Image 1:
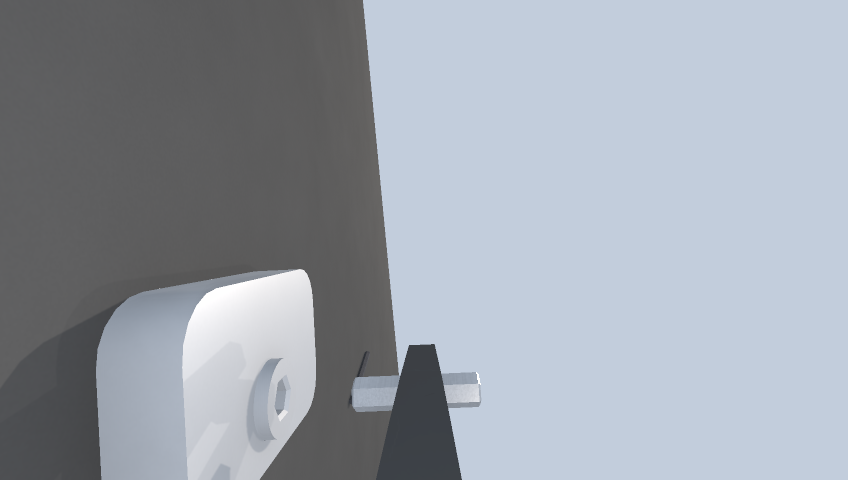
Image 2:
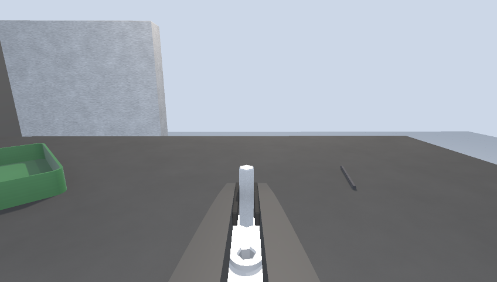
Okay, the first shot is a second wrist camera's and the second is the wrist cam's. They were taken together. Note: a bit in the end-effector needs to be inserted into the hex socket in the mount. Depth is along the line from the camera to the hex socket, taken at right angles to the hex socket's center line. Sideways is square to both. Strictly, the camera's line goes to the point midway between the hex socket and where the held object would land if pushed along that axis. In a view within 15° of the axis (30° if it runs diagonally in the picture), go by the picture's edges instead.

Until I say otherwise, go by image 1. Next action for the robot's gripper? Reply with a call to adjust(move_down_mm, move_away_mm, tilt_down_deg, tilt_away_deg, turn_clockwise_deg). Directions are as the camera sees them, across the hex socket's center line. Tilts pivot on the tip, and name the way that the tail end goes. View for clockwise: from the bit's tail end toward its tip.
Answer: adjust(-0.1, 0.0, 0, 0, 21)
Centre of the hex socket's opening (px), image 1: (283, 397)
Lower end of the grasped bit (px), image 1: (354, 394)
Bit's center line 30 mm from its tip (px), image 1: (470, 389)
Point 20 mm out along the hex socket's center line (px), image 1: (359, 394)
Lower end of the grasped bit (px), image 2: (246, 223)
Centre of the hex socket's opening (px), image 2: (246, 252)
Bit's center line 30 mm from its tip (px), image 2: (246, 171)
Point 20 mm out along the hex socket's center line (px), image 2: (246, 221)
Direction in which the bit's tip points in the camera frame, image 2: [0.00, 0.97, 0.23]
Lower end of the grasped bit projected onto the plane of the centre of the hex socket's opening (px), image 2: (246, 252)
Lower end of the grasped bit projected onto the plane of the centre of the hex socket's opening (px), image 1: (283, 397)
